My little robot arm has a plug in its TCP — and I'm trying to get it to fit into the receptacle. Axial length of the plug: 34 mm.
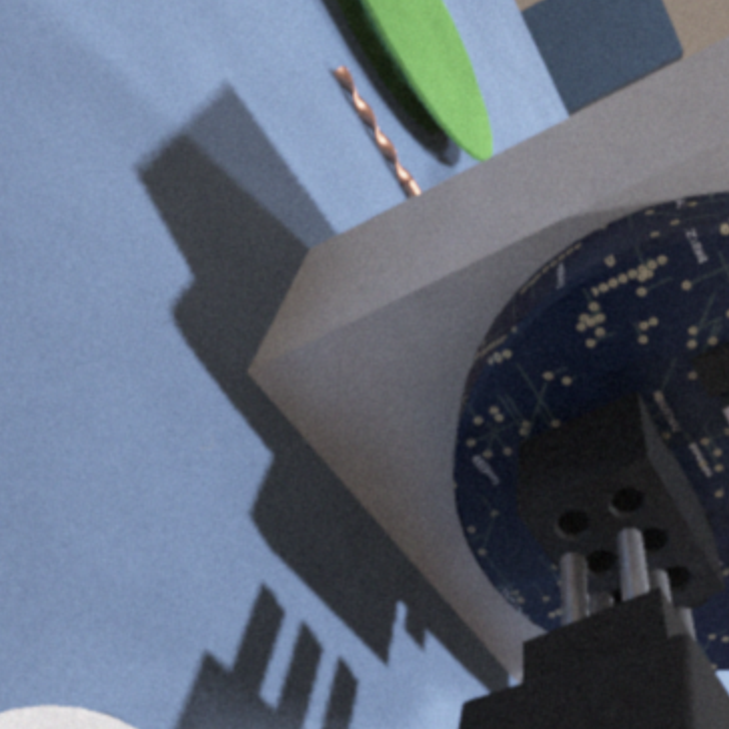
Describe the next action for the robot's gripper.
It's lined up and straight, so push it straight in.
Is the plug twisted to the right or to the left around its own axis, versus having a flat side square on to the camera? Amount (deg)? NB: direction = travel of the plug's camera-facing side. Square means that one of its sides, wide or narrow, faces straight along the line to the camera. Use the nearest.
left, 21°
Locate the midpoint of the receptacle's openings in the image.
(626, 553)
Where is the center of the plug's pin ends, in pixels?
(627, 589)
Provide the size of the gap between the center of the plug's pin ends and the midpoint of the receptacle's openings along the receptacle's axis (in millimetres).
6.9 mm
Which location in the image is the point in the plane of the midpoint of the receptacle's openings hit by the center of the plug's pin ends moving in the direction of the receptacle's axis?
(624, 554)
